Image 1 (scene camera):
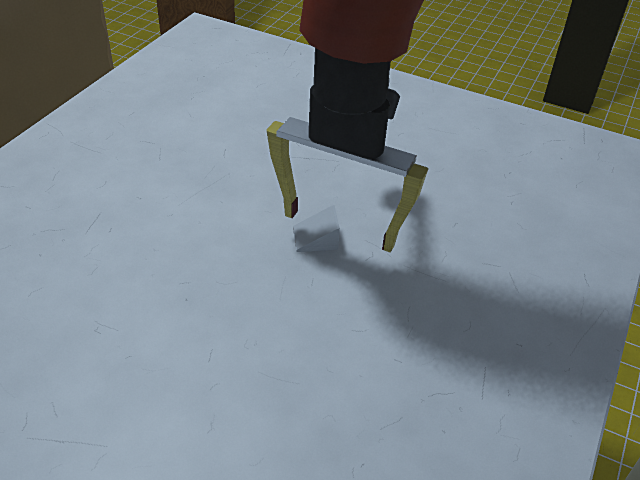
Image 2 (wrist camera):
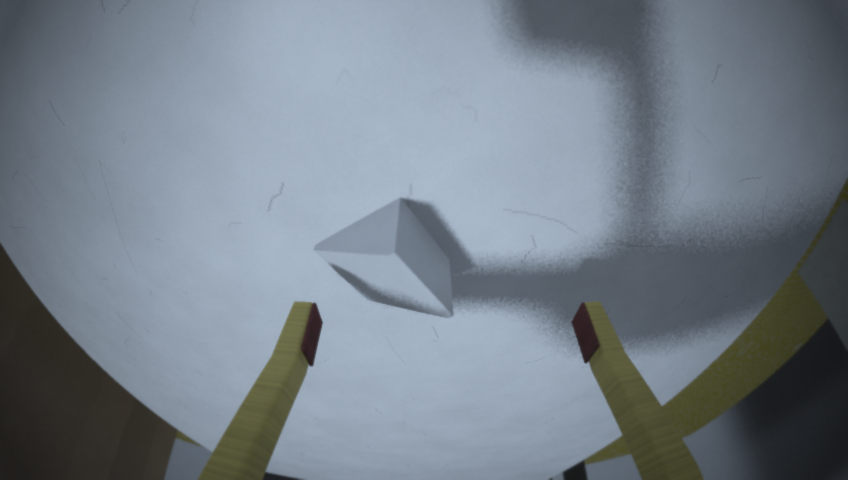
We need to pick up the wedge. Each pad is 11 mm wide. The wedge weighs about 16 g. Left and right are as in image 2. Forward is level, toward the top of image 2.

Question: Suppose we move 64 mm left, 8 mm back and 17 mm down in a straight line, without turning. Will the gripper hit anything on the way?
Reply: Yes.
